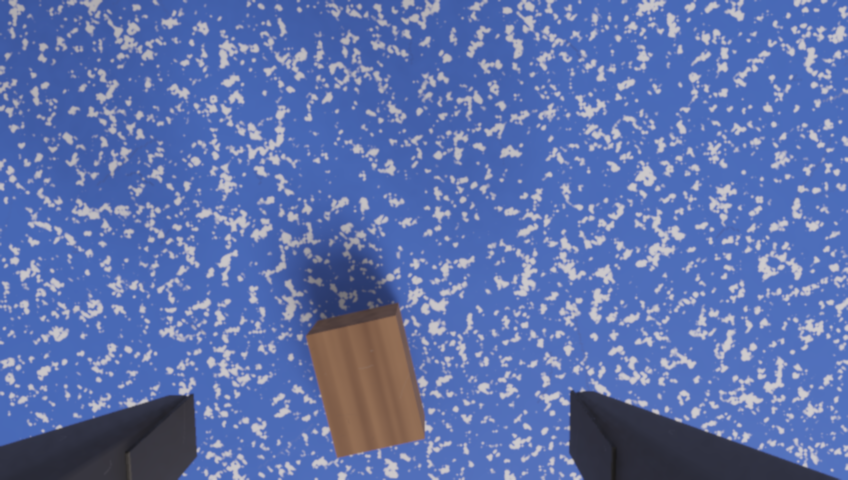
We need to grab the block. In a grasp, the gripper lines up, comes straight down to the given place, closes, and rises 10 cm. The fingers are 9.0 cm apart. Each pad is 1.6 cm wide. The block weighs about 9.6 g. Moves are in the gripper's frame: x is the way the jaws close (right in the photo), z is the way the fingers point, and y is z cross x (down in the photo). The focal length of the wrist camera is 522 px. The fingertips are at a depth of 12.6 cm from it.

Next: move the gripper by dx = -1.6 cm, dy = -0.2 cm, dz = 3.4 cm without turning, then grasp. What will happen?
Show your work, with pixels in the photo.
Open fingertips: (190, 367) and (484, 365)
Their height above the table: 0.4 cm
Way in: clear.
The fingers overlap it by 1.3 cm from their tips.
Width at the pads: 2.7 cm
Once gripped, the pads press on it head-on.
Weight: about 9.6 g
Center of mass: (368, 377), 0.2 cm horizontally from the middle of where it's gripped
The pads can hold that.
Answer: It's held firmly, and lifts cleanly.

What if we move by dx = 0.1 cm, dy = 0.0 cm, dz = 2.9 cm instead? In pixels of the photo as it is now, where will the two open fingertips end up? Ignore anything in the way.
(242, 381) and (546, 378)

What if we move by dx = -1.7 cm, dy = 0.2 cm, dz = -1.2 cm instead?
(93, 460) and (506, 456)

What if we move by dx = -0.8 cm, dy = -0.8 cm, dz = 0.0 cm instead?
(160, 391) and (536, 388)

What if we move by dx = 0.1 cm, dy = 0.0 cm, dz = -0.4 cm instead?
(192, 433) and (579, 430)

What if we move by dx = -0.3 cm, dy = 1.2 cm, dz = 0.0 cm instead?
(186, 471) and (556, 467)
